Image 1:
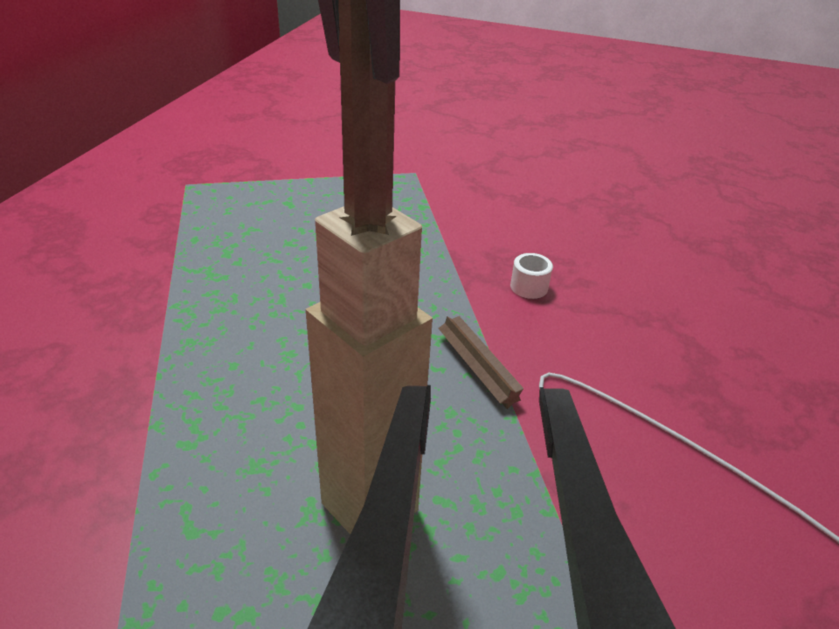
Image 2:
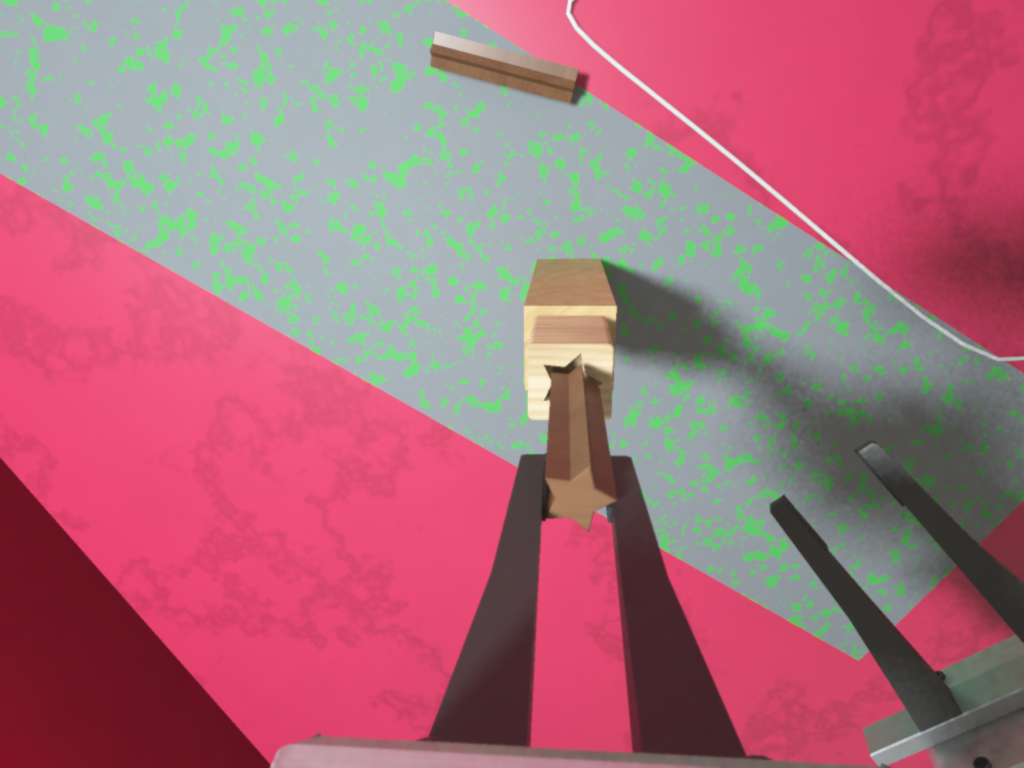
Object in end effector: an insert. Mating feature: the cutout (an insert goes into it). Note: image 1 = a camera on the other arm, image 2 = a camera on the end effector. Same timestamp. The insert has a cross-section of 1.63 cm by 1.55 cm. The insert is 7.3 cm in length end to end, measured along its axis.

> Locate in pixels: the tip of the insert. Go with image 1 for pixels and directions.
(368, 217)
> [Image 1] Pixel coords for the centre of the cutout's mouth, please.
(368, 221)
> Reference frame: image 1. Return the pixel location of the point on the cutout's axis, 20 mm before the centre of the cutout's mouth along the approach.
(368, 167)
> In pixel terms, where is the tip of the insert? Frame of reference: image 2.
(572, 387)
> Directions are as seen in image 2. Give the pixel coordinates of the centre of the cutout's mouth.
(570, 383)
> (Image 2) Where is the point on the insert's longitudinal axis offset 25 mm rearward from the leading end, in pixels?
(574, 416)
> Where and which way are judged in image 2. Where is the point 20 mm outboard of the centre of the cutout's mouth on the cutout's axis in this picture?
(570, 405)
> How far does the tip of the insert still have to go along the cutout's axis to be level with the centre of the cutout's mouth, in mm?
2.4 mm
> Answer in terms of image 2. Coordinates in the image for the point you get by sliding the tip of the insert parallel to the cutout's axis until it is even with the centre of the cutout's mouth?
(572, 384)
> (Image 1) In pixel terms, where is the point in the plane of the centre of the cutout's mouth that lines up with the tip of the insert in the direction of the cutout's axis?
(368, 223)
